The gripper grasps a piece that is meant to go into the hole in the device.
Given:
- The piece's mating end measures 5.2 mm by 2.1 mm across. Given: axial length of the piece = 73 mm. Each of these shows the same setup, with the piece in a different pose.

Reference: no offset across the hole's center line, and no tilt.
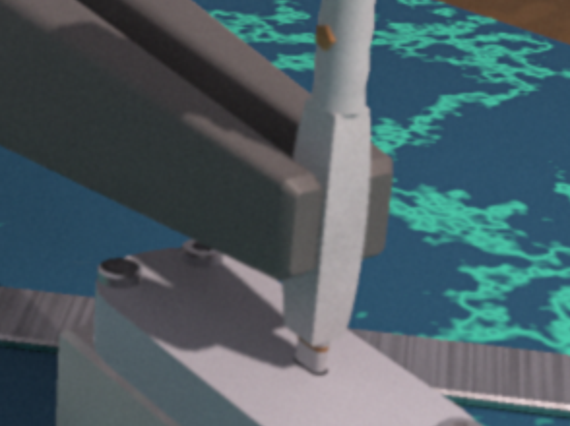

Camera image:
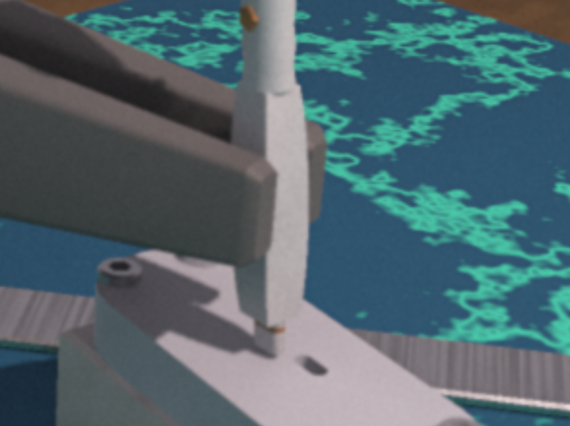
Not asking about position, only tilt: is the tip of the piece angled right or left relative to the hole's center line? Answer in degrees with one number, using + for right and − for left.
5
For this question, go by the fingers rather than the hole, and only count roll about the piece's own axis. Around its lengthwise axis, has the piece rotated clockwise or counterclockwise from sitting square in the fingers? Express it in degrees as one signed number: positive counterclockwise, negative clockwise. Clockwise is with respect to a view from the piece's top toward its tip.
-23
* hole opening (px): [310, 365]

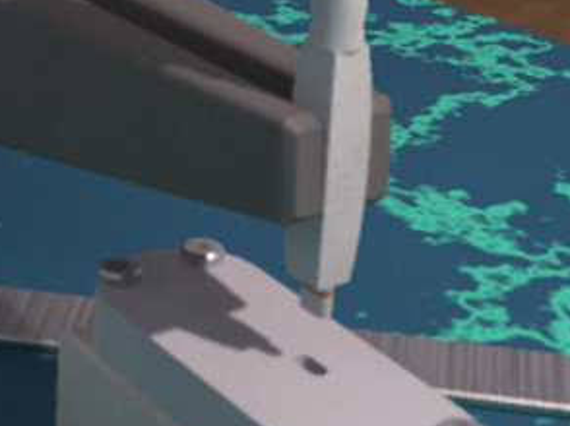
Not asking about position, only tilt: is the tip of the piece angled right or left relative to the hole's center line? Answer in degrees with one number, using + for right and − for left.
1
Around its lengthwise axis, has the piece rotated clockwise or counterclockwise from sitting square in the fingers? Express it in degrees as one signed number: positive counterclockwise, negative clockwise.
0
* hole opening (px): [310, 365]

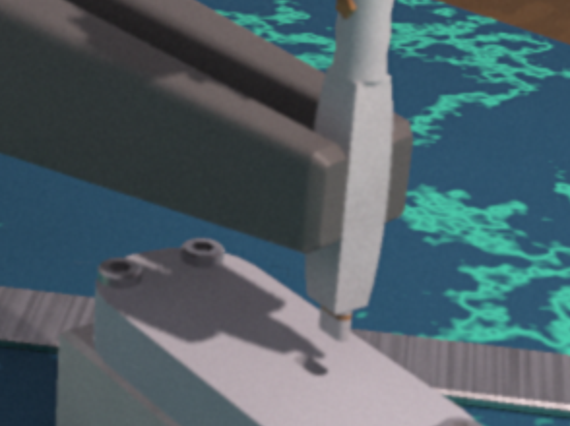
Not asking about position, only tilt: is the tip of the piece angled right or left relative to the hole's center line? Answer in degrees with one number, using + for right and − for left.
1
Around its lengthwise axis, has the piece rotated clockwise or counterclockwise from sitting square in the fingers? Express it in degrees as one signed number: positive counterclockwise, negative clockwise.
-11
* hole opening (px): [310, 365]

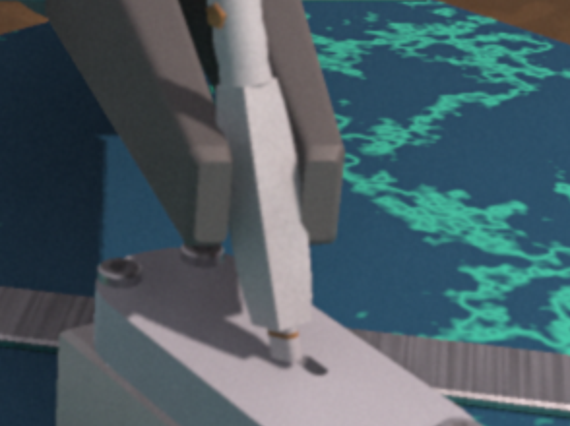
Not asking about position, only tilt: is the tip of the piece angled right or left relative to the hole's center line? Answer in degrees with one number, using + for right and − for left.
13
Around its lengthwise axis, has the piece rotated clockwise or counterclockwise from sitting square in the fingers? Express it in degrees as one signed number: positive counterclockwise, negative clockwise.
26
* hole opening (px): [310, 365]

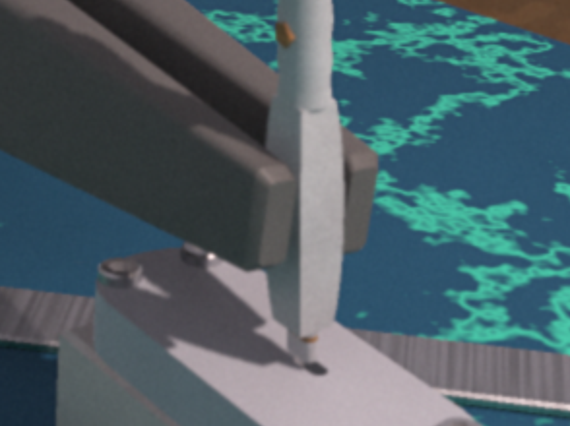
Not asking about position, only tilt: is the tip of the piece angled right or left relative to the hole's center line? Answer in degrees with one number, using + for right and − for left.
4
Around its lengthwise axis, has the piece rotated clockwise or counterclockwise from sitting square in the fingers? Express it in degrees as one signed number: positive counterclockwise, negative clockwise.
0
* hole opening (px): [310, 365]

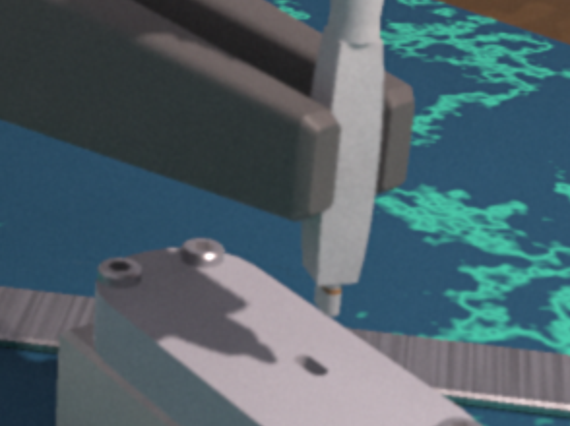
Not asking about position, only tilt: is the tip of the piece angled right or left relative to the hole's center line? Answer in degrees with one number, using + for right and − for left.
0
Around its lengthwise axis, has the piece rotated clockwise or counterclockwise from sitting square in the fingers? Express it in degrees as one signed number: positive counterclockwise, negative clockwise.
-26
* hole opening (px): [310, 365]

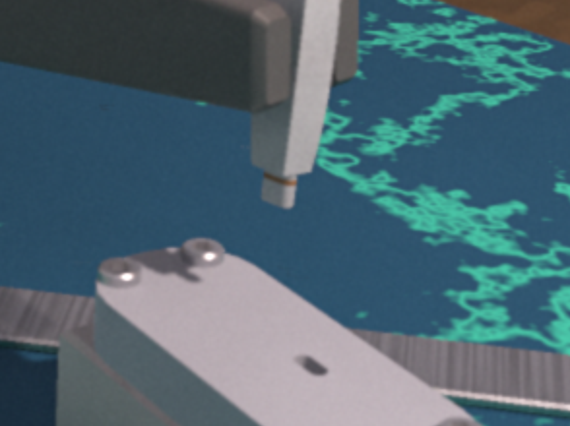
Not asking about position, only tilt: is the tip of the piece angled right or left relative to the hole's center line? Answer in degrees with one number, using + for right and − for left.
-2
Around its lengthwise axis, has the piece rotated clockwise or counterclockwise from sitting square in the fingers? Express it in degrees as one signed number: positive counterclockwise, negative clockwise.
0
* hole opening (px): [310, 365]
